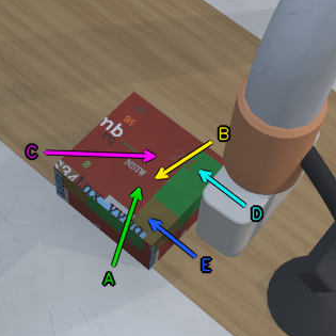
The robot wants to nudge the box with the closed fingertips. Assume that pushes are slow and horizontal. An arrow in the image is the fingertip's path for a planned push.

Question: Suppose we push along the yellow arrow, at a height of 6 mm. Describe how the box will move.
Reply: It slides along with almost no turn.
